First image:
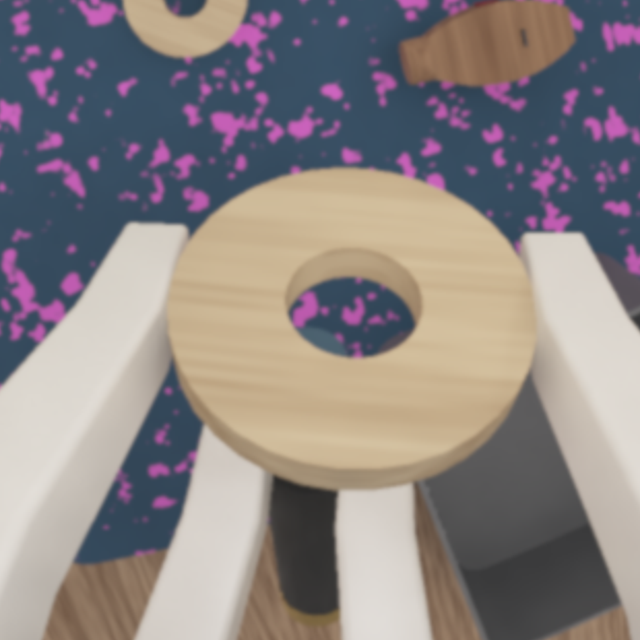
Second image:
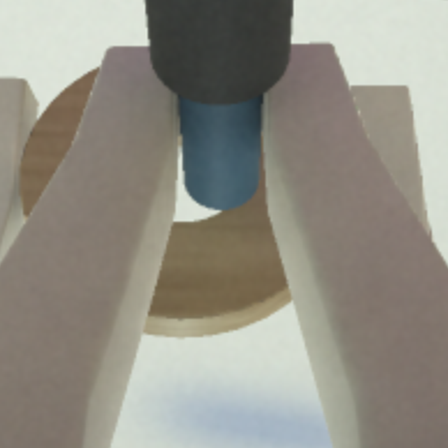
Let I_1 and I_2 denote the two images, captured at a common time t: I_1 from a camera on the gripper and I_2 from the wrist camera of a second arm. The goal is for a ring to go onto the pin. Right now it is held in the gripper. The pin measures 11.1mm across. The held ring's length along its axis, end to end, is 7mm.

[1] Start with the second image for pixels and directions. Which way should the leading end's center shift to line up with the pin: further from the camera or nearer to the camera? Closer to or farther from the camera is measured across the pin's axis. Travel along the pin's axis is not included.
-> Nearer
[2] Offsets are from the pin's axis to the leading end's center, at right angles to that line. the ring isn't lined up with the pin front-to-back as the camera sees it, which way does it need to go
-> forward, toward the camera
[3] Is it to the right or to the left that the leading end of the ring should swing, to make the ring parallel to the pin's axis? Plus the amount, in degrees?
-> Left, 3 degrees
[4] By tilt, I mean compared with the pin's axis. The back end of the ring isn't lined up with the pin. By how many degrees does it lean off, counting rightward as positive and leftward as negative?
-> -3°
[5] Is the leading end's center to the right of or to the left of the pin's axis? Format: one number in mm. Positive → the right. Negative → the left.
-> -5.6
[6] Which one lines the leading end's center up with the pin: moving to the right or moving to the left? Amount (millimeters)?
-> Right, 5.6 mm
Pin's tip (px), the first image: (307, 359)
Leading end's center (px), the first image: (350, 328)
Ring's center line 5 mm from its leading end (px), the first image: (353, 307)
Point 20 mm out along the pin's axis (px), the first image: (304, 271)
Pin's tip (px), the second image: (221, 178)
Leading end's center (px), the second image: (183, 169)
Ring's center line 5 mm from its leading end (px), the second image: (182, 187)
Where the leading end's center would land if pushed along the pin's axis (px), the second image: (182, 158)
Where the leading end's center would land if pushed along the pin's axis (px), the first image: (350, 341)
